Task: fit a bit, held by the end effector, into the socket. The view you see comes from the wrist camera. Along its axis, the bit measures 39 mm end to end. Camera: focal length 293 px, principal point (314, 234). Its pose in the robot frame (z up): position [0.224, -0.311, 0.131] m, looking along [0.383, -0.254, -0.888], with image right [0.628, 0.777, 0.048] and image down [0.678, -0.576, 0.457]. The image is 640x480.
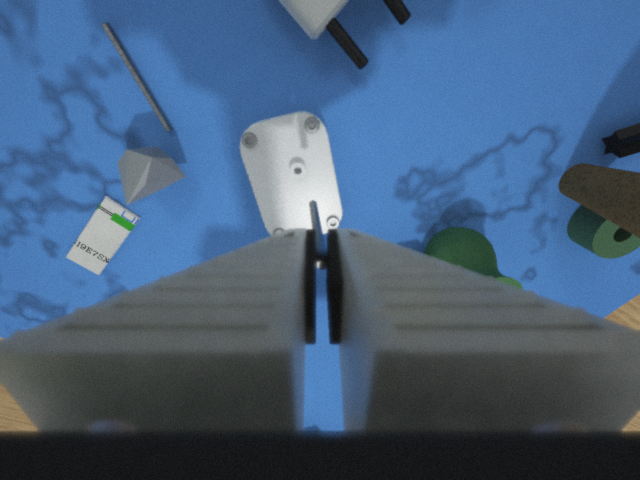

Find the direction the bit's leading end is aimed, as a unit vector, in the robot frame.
[-0.01, -0.01, -1.00]
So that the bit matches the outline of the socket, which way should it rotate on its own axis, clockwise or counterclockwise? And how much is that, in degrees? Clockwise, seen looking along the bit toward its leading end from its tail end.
Can't tell exactly from this view: probably between 5.0° counterclockwise and 37.0° counterclockwise. I'd look again from closer, or from another side.
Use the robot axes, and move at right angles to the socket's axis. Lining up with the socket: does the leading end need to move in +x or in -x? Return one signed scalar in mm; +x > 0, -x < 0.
-7
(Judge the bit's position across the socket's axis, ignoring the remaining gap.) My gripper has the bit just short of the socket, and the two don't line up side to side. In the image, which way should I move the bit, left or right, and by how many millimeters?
Left, 5 mm
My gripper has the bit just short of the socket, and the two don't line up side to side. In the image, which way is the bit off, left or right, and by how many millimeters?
Right, 5 mm
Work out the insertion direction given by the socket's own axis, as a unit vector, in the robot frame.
[0.00, 0.00, -1.00]
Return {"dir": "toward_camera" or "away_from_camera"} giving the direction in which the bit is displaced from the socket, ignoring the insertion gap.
{"dir": "away_from_camera"}
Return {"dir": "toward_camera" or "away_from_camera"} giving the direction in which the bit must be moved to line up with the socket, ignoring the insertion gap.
{"dir": "toward_camera"}
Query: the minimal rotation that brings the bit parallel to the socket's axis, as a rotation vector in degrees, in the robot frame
[1, 0, 0]
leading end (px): (312, 203)
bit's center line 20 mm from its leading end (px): (316, 228)
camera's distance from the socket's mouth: 12.4 cm
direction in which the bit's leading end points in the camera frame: [-0.06, -0.45, 0.89]
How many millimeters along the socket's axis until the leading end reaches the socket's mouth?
Hard to tell when looking along the axis: roughly 15 to 29 mm. A look from the side would help.
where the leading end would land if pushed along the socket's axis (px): (310, 182)
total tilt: 0.8°
